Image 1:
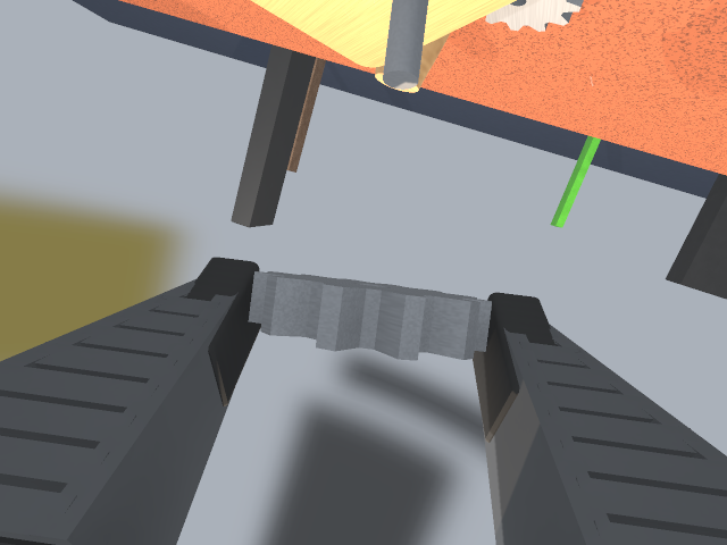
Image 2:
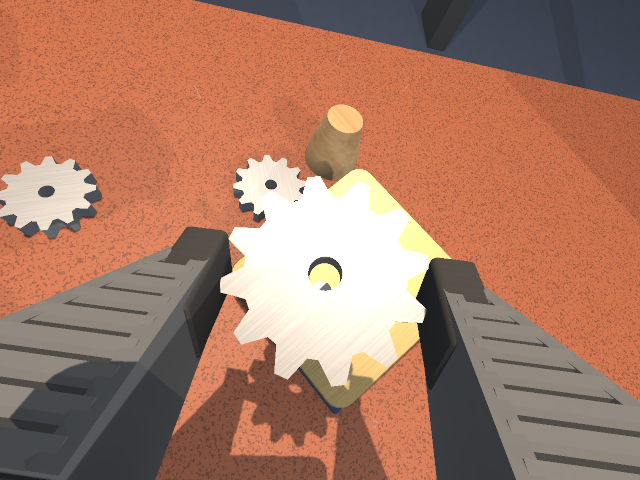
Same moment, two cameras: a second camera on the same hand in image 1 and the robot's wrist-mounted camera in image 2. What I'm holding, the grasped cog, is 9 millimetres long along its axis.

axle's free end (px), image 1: (400, 80)
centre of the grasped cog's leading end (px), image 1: (372, 285)
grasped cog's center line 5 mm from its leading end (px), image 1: (369, 310)
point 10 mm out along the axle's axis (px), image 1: (394, 130)
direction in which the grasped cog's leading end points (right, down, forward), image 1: [0.12, -0.99, 0.00]
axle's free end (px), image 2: (321, 291)
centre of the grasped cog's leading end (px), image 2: (324, 278)
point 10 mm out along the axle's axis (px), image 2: (321, 288)
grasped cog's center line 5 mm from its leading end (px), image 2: (324, 275)
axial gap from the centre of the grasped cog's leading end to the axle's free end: 41.2 mm
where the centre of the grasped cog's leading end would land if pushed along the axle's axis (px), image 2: (322, 292)
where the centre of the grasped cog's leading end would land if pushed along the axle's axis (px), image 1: (398, 78)
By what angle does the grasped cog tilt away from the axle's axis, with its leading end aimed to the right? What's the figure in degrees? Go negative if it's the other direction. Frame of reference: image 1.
0.0
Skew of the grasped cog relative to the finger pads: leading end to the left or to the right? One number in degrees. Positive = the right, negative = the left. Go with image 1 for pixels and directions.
0.0
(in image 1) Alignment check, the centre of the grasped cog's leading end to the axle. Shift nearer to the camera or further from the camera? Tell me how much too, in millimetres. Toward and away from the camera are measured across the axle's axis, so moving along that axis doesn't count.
0.5 mm further
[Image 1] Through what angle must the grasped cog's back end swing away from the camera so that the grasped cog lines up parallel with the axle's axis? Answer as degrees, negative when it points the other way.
0.0
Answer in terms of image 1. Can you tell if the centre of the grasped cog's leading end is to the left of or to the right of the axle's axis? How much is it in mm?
0.5 mm left
